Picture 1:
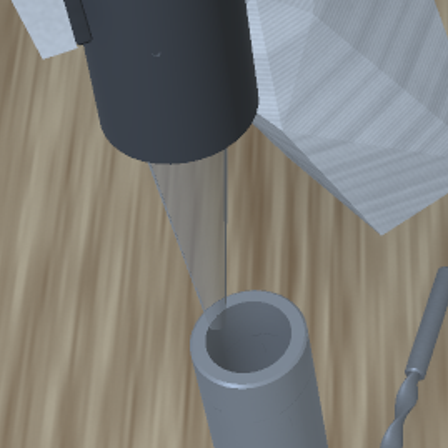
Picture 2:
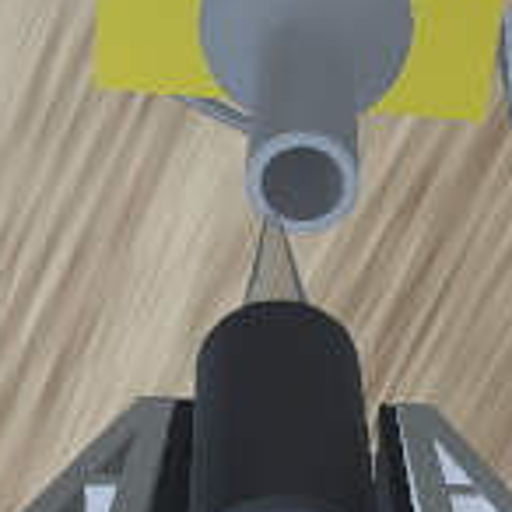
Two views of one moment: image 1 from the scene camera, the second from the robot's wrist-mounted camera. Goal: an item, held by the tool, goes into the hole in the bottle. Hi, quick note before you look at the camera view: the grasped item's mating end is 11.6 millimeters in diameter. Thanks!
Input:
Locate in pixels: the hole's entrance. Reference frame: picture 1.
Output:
(248, 336)
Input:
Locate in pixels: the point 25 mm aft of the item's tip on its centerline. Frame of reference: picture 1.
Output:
(195, 199)
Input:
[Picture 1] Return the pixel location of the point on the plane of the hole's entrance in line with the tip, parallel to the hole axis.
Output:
(224, 356)
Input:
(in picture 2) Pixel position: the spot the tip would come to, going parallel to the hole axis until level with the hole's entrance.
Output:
(273, 193)
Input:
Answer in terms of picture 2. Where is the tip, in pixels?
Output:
(272, 219)
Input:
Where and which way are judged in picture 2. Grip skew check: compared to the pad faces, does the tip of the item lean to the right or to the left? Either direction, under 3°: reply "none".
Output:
none
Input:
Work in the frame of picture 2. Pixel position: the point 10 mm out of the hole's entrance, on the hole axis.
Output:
(301, 216)
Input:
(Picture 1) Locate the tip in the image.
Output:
(217, 323)
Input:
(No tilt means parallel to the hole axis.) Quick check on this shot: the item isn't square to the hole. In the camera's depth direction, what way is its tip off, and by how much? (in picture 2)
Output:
Away from the camera, 3°
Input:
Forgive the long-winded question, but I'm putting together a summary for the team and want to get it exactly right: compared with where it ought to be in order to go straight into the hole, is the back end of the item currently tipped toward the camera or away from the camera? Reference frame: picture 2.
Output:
Toward
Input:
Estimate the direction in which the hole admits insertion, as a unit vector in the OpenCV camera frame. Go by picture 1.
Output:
[0.01, 0.72, 0.70]
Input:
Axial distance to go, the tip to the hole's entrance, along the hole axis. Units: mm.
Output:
7.9 mm
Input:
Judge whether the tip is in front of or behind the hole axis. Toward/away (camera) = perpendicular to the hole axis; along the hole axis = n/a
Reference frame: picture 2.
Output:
Behind
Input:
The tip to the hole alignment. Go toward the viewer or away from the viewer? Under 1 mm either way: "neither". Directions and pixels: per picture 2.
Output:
Toward
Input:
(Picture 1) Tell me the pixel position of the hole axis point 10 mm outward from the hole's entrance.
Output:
(239, 293)
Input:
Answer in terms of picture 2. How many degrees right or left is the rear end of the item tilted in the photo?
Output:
2° right.
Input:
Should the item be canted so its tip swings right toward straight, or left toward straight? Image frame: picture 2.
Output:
Right
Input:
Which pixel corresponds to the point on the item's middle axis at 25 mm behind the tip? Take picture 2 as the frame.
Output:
(275, 304)
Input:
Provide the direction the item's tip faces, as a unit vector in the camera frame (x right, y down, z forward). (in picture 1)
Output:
[-0.01, 0.75, 0.66]
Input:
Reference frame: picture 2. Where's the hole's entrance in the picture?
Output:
(302, 184)
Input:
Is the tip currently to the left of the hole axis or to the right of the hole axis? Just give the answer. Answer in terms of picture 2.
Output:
Left
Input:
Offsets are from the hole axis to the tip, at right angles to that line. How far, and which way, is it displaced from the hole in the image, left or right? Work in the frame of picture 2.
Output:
4.0 mm left
